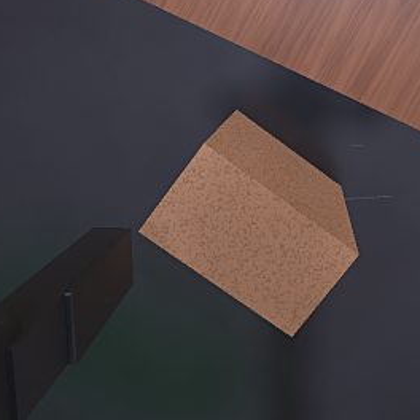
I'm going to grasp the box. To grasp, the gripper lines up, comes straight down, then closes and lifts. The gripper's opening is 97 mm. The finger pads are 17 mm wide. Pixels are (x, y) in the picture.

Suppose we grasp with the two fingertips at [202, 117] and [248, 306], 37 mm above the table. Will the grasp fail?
Yes.
